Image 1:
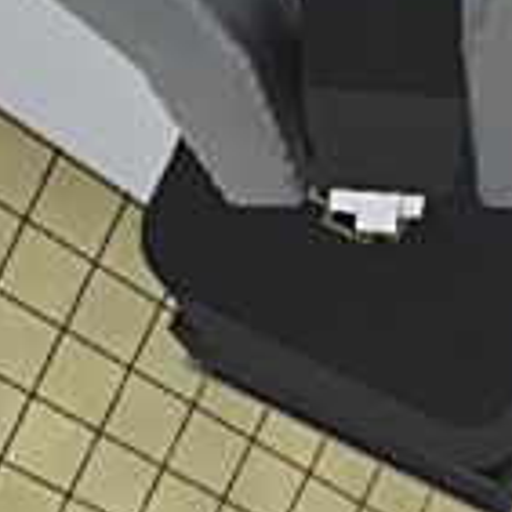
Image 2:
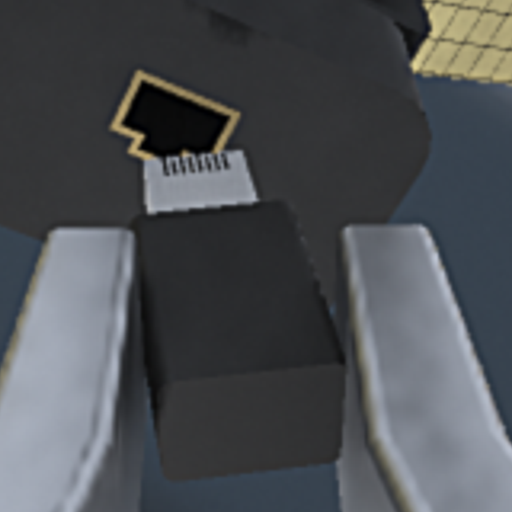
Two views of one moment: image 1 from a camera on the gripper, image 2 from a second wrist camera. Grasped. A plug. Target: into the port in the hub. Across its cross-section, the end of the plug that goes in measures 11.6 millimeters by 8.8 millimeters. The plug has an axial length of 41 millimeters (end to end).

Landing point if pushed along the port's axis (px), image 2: (195, 143)
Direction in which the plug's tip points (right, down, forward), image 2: [-0.13, -0.60, 0.79]
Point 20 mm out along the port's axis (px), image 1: (344, 118)
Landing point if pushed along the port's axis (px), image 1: (383, 214)
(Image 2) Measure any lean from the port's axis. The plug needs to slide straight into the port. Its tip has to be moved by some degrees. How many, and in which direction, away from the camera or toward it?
2 degrees, away from the camera.
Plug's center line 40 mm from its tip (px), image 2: (251, 414)
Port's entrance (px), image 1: (366, 190)
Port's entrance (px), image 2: (175, 120)
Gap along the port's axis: 0.8 cm
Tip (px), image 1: (375, 188)
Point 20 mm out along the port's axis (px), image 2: (168, 207)
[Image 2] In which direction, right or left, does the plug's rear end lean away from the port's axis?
Right
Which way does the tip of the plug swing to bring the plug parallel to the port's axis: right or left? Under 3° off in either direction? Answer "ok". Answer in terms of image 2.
Right
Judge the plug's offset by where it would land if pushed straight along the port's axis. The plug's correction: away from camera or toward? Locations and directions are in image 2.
Toward the camera.
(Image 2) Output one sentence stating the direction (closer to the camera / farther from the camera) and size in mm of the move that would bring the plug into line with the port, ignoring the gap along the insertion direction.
Move it 3 mm closer to the camera.
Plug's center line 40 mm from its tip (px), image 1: (388, 34)
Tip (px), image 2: (193, 177)
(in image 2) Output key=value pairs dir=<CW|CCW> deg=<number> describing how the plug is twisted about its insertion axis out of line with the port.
dir=CCW deg=26
